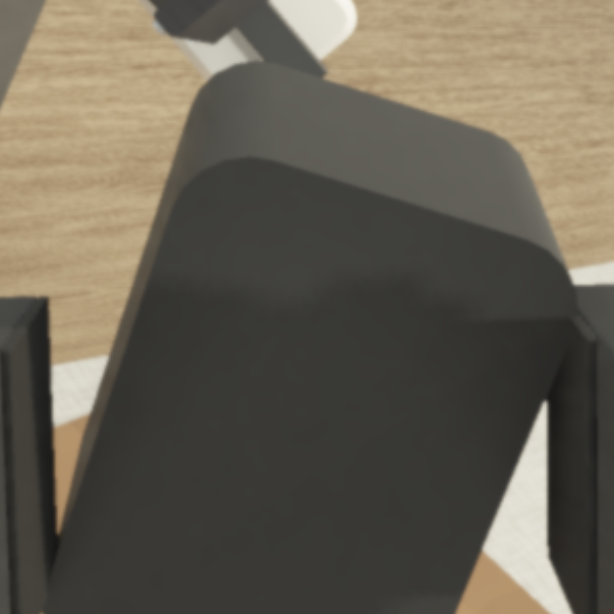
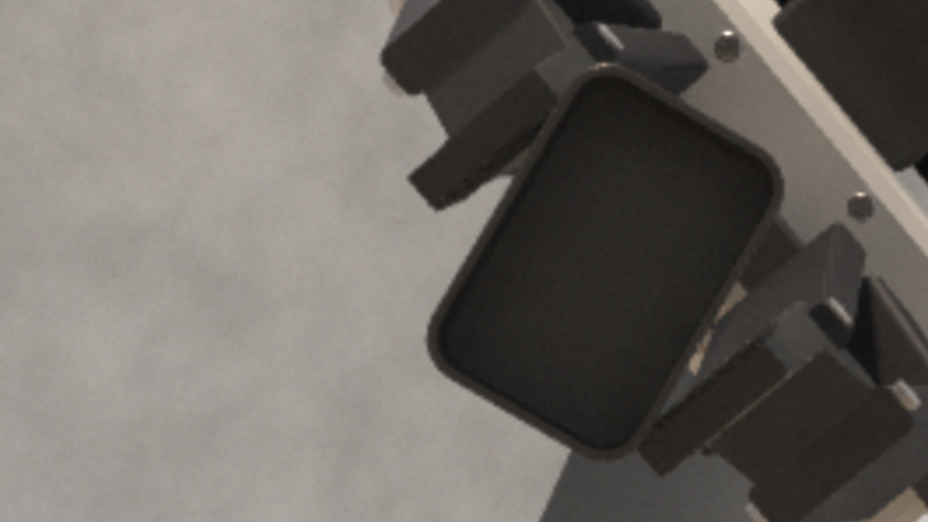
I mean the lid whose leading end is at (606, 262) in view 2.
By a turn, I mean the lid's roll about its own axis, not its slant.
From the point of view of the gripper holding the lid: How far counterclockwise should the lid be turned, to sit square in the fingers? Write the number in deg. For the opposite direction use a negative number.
20

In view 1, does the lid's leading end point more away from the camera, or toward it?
away
